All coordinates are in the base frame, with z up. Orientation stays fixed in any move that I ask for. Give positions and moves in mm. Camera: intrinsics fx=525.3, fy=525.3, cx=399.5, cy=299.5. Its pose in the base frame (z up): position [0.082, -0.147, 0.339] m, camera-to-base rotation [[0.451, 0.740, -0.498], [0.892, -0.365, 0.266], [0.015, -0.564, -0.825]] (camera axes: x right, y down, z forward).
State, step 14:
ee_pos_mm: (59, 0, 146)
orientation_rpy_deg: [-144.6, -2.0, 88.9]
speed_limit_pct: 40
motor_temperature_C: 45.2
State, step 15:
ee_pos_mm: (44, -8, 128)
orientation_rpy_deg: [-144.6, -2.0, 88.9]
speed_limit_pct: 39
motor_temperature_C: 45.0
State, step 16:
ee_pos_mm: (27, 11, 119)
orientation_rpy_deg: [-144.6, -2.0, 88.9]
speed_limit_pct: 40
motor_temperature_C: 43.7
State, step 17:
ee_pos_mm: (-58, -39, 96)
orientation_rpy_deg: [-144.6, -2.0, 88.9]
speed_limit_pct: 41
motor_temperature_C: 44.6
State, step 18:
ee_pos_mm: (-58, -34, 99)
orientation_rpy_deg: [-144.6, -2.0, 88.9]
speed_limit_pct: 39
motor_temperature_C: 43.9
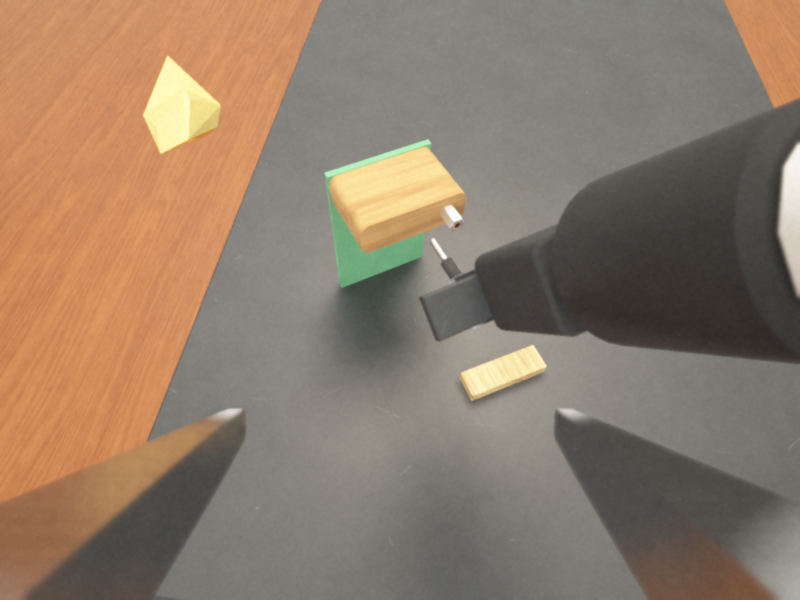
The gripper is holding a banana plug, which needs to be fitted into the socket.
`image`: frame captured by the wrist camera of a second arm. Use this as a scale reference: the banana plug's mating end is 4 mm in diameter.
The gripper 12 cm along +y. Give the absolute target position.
(-58, 86, 99)

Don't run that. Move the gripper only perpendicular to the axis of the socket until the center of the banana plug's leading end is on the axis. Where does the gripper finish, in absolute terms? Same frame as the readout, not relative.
(-58, -16, 103)

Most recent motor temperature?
43.9 C
